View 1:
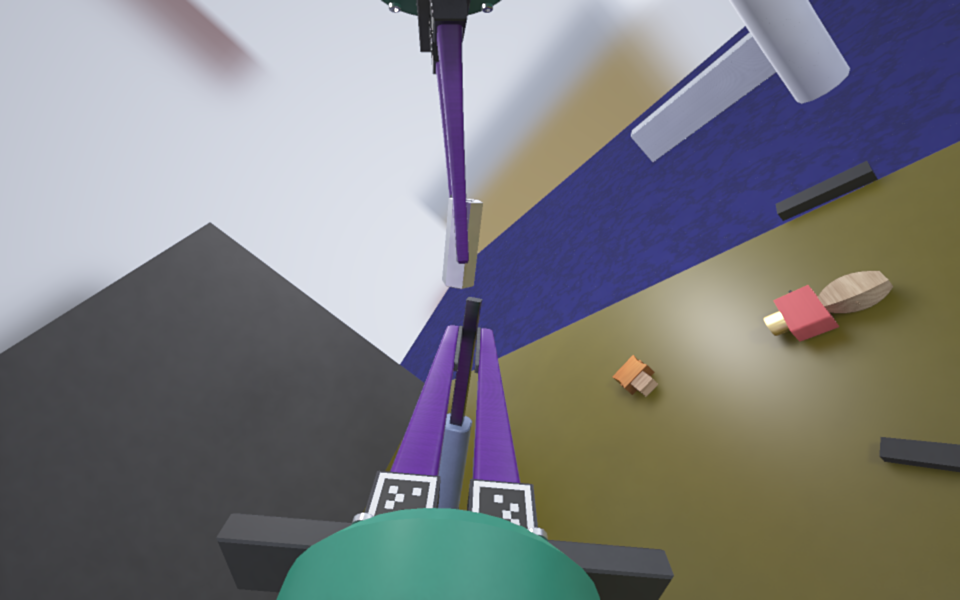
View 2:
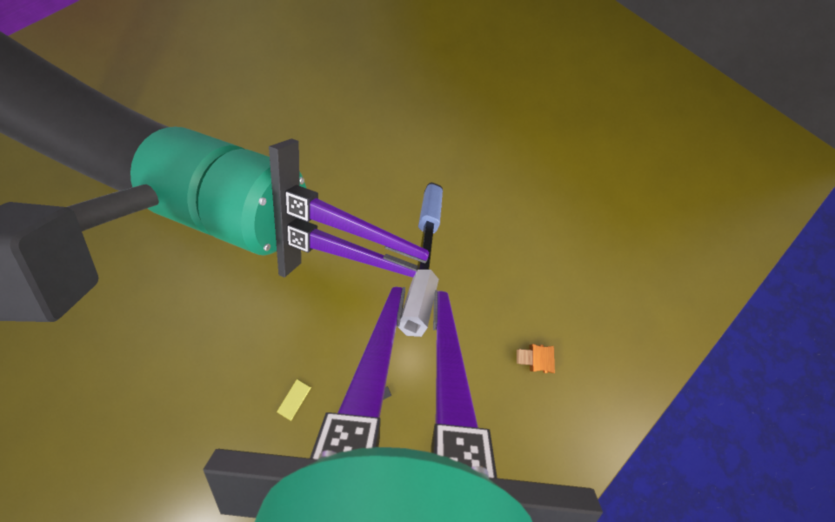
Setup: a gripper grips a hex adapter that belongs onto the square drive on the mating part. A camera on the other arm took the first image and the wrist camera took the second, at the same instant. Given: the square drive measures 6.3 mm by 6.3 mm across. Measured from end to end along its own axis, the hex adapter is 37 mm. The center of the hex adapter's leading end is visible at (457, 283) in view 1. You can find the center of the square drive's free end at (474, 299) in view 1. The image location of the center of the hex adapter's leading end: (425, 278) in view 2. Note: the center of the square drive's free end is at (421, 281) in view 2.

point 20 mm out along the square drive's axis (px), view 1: (480, 255)
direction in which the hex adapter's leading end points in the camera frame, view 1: [-0.11, 0.93, 0.35]
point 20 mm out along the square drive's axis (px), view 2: (418, 306)
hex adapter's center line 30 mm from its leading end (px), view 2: (415, 316)
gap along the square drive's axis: 5.9 mm
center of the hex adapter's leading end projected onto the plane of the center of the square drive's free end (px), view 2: (426, 271)
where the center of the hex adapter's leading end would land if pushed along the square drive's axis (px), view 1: (455, 296)
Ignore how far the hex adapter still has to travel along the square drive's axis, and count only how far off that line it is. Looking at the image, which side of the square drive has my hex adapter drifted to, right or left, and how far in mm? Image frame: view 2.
Right, 2.3 mm
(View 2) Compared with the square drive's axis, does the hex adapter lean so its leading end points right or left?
right
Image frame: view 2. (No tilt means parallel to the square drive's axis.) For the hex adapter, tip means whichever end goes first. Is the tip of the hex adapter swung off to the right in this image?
Yes.
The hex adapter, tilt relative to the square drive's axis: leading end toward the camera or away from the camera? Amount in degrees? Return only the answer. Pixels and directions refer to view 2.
away, 2°
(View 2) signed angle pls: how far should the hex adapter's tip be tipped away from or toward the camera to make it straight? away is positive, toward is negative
-2°
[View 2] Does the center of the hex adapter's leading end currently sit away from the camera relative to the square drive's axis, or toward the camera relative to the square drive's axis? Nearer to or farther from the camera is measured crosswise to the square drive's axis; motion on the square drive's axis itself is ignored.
toward
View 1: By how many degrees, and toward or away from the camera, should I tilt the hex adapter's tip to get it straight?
6 degrees, toward the camera.
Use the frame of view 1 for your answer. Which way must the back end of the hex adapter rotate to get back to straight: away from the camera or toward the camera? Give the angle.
Away from the camera, 6°
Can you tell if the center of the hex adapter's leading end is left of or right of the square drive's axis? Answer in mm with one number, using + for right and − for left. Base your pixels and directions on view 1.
-8.5
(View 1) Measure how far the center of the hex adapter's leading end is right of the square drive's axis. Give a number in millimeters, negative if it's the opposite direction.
-8.5
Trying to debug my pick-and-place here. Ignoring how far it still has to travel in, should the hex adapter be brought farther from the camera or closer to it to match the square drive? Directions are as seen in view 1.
Closer
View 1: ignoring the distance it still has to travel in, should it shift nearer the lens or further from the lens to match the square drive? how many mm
nearer the lens, 1.5 mm
